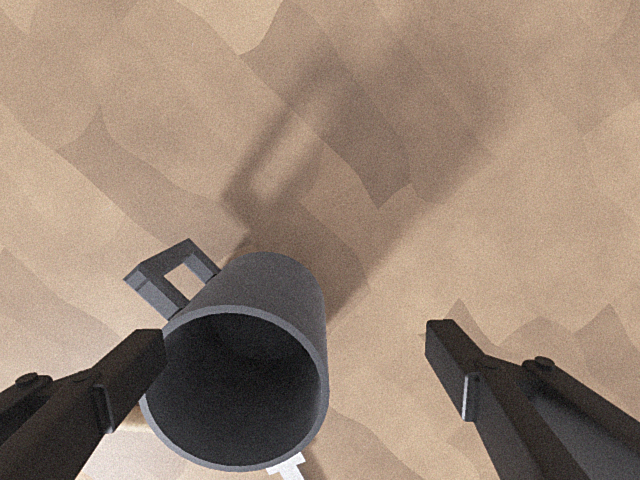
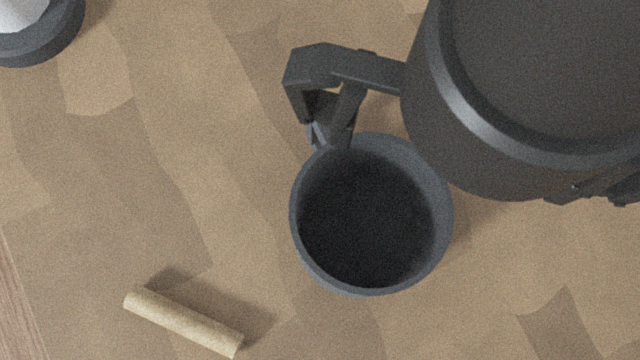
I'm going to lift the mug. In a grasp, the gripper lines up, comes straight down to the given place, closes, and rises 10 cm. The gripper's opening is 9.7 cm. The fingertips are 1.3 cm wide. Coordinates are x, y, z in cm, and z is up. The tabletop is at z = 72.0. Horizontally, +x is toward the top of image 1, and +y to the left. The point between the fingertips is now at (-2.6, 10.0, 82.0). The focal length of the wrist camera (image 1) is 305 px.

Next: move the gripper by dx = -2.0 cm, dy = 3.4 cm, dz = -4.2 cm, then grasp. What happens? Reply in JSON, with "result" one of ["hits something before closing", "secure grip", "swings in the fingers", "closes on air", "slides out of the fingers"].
{"result": "secure grip"}

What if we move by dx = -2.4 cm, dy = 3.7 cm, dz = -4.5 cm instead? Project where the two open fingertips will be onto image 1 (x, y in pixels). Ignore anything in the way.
(142, 340) and (323, 334)

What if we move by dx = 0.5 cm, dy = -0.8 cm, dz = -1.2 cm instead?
(198, 319) and (434, 311)

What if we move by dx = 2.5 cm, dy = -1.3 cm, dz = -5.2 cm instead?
(234, 248) and (419, 243)

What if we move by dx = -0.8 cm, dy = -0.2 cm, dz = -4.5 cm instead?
(212, 312) and (398, 307)

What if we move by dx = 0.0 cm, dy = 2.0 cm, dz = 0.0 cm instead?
(111, 347) and (371, 339)

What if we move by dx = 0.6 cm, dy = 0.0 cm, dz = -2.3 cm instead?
(189, 306) and (407, 299)

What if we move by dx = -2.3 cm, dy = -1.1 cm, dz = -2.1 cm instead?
(216, 366) and (429, 360)

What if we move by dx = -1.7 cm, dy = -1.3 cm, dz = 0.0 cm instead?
(202, 387) and (454, 379)
